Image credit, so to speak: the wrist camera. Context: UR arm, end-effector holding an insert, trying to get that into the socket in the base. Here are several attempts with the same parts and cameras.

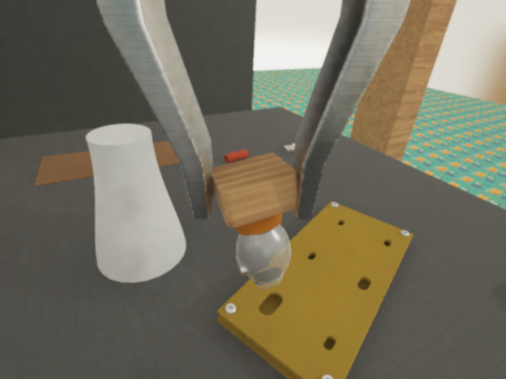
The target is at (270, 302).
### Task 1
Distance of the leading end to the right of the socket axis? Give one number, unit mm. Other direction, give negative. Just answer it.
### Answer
-2.2
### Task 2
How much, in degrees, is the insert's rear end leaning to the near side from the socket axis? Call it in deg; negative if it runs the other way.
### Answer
-2
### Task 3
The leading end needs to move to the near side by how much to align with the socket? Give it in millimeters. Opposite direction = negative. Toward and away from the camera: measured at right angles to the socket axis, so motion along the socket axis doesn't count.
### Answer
-1.7

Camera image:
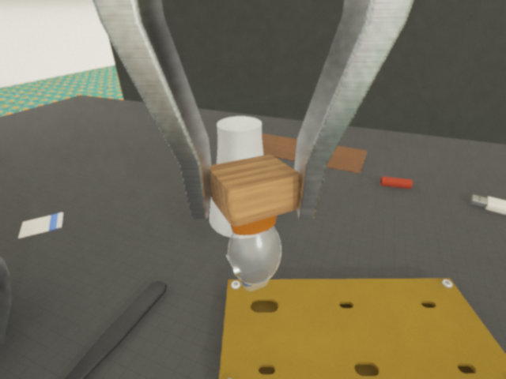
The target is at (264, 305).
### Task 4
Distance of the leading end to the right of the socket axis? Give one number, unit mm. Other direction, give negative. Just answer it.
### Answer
-5.0
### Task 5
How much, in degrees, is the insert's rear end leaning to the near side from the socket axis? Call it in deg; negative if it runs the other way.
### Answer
-5
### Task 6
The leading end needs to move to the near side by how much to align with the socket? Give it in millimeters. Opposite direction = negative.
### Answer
-7.5

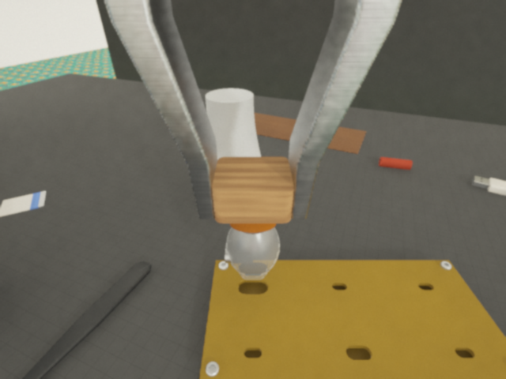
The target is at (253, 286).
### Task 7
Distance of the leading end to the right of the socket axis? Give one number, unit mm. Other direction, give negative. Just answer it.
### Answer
0.0
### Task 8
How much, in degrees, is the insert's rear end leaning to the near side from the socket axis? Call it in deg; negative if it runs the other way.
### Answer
0
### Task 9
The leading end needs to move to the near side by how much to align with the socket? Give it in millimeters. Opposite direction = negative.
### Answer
0.0

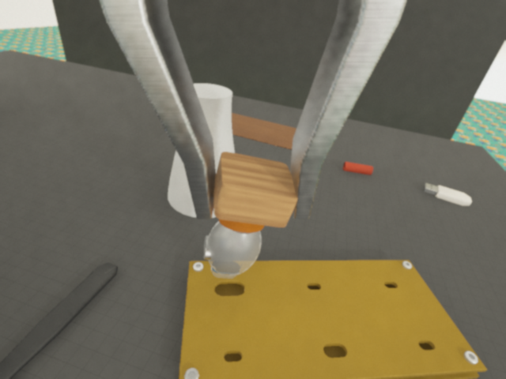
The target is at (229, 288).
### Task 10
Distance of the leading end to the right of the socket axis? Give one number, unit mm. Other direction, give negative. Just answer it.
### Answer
-4.1
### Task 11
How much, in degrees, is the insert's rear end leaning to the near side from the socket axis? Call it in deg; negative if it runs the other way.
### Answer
0
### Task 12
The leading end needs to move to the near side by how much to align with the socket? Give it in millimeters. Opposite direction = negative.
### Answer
+2.2

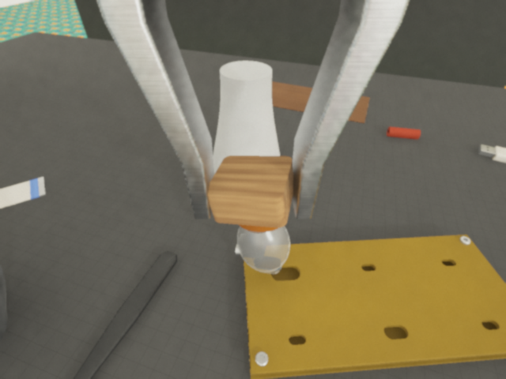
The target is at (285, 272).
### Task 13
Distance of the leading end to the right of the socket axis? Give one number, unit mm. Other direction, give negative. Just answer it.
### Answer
-9.9
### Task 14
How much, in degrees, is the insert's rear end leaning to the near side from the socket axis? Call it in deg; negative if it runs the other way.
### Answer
-2
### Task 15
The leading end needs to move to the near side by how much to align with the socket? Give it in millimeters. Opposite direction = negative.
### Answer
-2.6

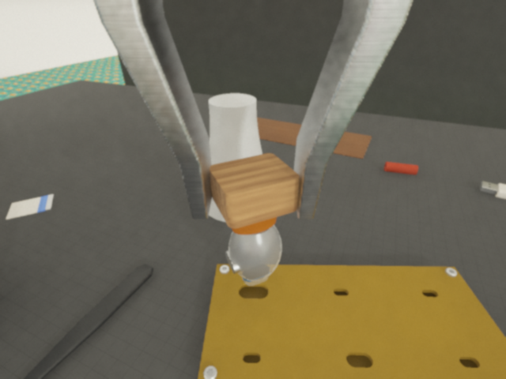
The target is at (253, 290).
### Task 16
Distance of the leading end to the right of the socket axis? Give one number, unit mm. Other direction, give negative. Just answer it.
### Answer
+1.8
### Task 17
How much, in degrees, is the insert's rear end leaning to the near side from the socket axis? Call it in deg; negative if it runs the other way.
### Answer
-2
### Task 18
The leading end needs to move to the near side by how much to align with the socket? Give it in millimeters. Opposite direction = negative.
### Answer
-1.2

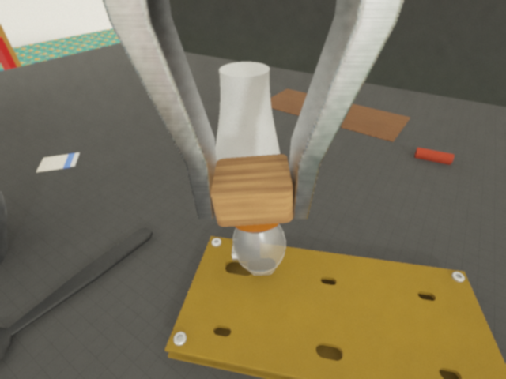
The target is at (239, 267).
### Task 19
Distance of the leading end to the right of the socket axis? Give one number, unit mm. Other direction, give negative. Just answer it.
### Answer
+12.8
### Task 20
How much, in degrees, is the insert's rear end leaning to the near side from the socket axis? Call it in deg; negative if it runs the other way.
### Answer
-1
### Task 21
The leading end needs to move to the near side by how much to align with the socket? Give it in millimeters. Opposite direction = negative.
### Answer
-3.3

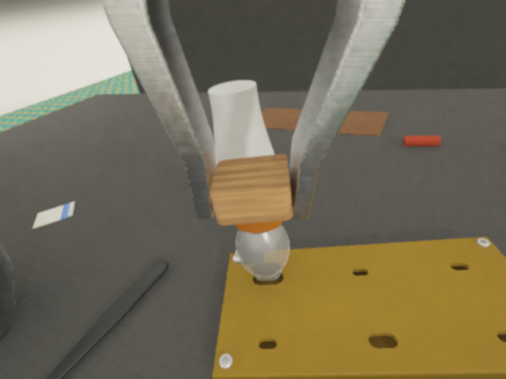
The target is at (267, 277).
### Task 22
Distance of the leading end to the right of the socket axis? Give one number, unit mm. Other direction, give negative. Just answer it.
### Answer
0.0
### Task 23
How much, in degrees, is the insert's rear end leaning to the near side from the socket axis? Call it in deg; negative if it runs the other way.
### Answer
0
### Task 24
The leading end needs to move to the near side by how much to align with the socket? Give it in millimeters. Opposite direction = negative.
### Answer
0.0
